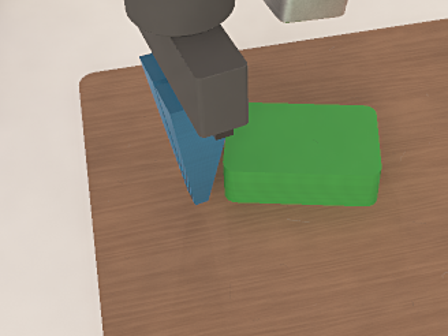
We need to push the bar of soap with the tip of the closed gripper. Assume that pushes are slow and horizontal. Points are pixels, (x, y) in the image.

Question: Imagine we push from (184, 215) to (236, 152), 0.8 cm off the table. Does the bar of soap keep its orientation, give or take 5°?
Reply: No
